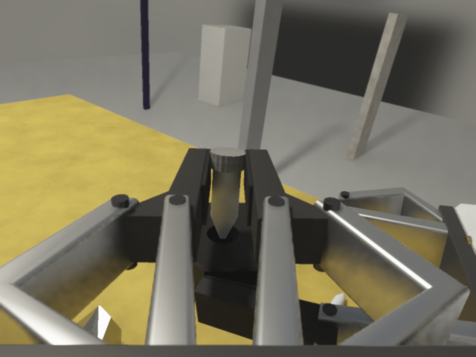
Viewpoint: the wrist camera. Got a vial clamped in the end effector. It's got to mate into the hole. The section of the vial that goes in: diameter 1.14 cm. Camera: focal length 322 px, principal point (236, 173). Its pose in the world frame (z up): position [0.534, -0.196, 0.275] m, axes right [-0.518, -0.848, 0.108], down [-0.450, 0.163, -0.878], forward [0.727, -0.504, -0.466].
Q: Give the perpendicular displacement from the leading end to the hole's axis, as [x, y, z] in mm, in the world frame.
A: [2.8, -1.7, -0.1]

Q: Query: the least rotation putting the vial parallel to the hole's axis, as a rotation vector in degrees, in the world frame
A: [-6, -5, 1]

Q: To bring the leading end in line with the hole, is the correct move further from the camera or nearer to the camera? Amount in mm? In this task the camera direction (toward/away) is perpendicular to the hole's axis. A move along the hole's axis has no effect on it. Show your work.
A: Leading end at (222, 237), hole at (223, 233)
Gap along the axis ≈ 0.3 mm
Pushed straight in, it lands at (222, 237)
Its miss has a component of 4.6 px nearer to the camera
Scale that way ≈ 1.41 px/mm
Offset = 4.6 / 1.41 = 3.3 mm
Final answer: Further, 3.3 mm

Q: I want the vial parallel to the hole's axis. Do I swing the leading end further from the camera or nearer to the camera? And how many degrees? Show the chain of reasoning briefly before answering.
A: If it were straight, the vial would be seen about 53° from end-on
It's seen about 61° from end-on
Its rear end leans 61 - 53 = 8° further from the camera, so its leading end points nearer to the camera
Final answer: Further, 8°

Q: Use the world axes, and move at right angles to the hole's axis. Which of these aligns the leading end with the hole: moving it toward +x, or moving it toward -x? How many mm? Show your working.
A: Move to the right ≈ 0.1 mm, along [-0.49, -0.87, 0.08]
Move further from the camera ≈ 3.3 mm, along [0.87, -0.50, -0.05]
x: 0.1 × -0.49 + 3.3 × 0.87 = 2.8 mm
Final answer: +x, 2.8 mm

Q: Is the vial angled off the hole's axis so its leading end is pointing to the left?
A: Yes

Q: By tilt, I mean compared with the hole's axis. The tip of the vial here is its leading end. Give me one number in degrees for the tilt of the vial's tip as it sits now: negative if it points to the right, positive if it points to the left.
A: +3°

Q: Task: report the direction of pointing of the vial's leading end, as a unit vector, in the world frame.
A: [-0.17, 0.06, -0.98]
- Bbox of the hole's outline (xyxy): [206, 223, 239, 243]
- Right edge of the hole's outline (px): (239, 233)
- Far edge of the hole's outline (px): (223, 223)
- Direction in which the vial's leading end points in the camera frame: [-0.07, 0.95, 0.31]
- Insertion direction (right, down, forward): [-0.03, 0.90, 0.43]
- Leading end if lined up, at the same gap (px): (223, 232)
